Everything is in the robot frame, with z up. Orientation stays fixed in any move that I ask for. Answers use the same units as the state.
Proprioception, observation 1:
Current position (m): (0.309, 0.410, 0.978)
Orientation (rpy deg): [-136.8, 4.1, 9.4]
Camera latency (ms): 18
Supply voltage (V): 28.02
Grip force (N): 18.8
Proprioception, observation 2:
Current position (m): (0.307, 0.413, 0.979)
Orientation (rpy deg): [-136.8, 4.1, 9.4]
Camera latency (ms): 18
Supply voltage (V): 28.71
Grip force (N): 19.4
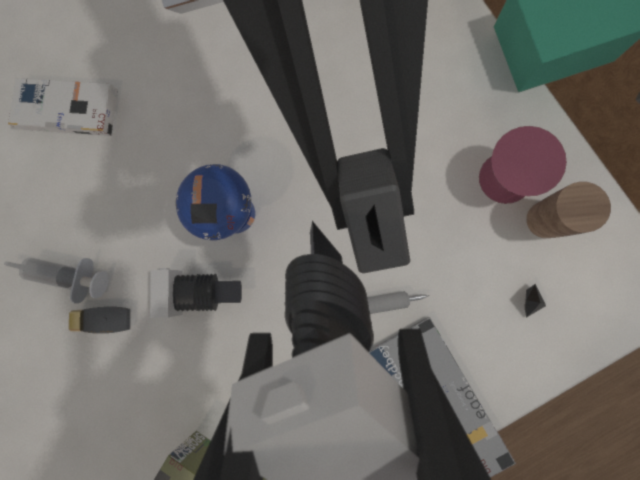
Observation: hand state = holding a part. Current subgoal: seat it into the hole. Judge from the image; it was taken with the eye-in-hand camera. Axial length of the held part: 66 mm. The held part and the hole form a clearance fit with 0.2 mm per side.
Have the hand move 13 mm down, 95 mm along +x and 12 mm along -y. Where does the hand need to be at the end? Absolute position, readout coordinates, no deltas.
(0.402, 0.401, 0.966)
